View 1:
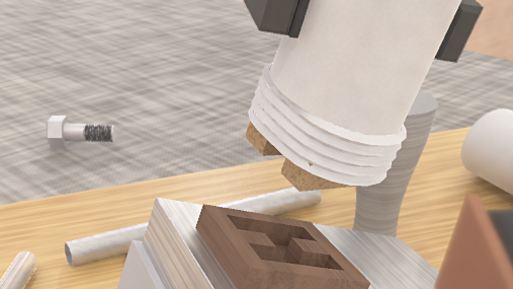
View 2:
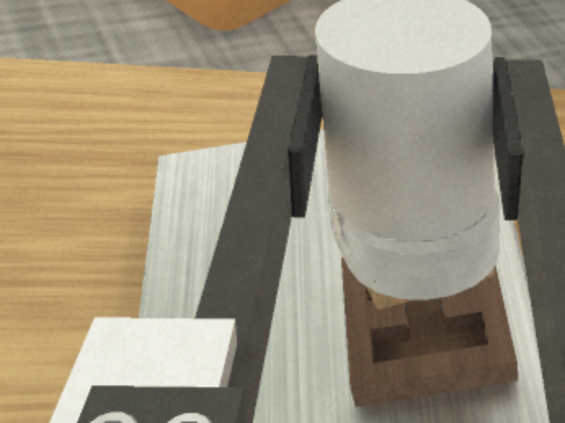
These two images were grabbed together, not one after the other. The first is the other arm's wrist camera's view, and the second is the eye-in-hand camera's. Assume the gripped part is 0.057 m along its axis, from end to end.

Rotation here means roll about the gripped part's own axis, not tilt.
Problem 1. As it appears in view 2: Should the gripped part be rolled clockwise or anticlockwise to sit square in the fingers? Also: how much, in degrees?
21° clockwise

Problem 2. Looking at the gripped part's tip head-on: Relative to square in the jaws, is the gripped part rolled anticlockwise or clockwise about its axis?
Clockwise

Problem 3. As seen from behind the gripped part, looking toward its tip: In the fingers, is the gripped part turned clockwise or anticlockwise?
Anticlockwise
